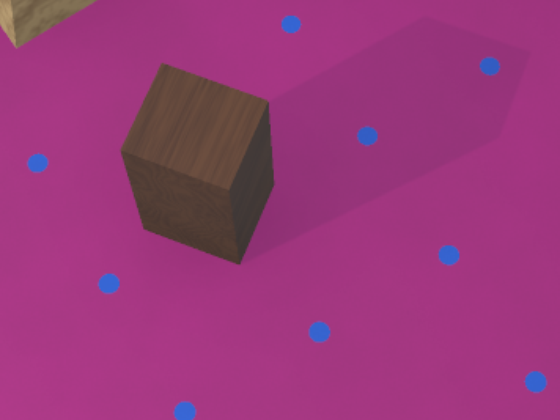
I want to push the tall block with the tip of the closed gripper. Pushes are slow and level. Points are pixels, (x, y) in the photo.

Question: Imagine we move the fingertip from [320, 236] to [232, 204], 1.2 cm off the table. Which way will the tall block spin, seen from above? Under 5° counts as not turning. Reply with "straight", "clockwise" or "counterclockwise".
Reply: straight
